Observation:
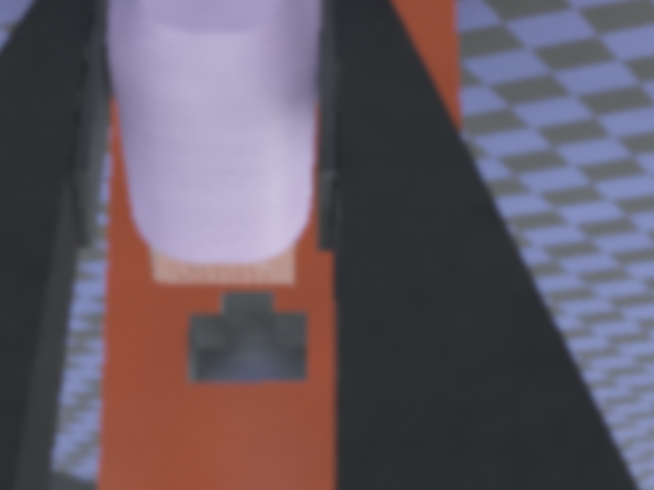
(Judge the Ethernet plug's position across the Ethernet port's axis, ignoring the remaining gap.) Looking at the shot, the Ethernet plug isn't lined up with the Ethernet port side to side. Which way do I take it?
Right

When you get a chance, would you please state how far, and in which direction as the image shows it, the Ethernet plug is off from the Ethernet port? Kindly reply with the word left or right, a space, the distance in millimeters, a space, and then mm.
left 1 mm

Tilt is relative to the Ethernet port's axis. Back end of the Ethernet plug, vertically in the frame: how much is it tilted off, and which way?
4°, up

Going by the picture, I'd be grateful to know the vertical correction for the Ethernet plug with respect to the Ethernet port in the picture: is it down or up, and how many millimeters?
Down, 1 mm
